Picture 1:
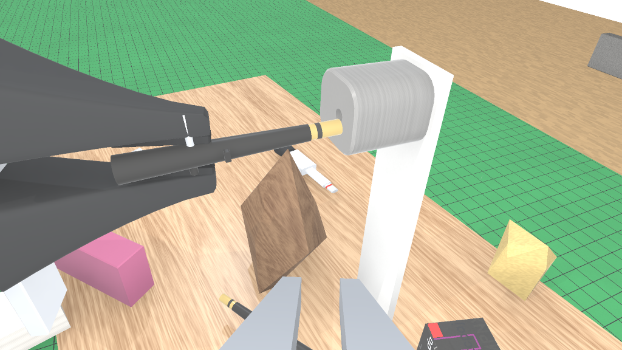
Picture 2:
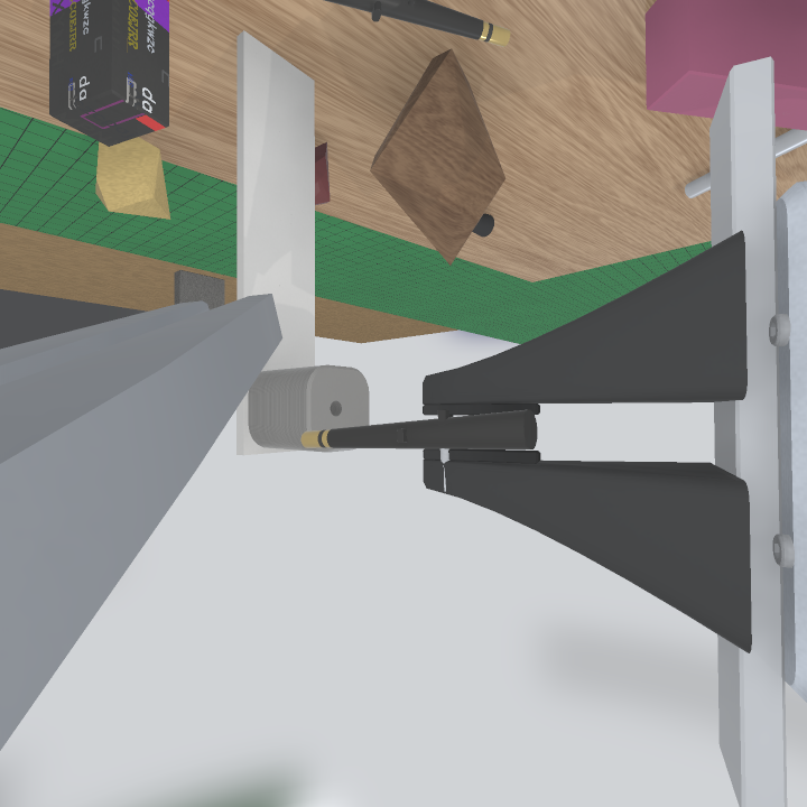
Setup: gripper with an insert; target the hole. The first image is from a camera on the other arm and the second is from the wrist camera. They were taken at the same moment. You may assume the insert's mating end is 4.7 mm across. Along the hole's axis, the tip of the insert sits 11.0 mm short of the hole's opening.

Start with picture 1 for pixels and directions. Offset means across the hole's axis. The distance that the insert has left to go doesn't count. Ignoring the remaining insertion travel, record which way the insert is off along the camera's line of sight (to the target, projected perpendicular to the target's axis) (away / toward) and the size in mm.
Toward, 23 mm
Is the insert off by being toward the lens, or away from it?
Toward the lens, 23 mm.
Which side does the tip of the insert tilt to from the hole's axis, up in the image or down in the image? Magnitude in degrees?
up, 1°
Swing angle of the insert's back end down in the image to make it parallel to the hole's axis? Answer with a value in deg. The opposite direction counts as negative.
-1
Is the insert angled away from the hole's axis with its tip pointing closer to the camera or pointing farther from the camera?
closer
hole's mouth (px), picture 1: (338, 115)
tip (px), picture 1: (339, 126)
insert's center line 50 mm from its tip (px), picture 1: (166, 160)
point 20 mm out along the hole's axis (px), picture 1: (286, 124)
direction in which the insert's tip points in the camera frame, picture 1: [0.95, -0.21, 0.25]
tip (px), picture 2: (307, 439)
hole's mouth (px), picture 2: (336, 408)
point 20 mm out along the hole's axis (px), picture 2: (382, 408)
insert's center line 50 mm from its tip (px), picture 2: (472, 432)
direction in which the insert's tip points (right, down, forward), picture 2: [-0.83, 0.07, 0.56]
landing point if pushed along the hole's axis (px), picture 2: (282, 438)
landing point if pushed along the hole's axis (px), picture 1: (371, 120)
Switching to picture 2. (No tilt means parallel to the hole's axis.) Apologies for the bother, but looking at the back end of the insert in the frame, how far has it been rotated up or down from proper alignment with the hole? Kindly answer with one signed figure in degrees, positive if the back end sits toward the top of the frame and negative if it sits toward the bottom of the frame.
+4°
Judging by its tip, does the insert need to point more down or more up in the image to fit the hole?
up
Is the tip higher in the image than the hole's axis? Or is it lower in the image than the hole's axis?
lower
